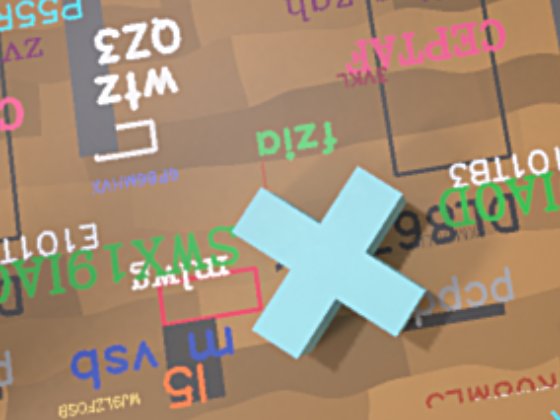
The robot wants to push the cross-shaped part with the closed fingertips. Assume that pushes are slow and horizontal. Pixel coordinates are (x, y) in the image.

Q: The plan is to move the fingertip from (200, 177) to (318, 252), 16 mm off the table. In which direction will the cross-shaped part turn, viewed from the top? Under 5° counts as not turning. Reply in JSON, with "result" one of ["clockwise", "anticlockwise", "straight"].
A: {"result": "straight"}

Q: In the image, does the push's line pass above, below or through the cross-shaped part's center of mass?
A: Through it

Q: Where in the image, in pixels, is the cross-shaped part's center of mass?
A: (333, 261)

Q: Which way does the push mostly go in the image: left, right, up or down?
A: right
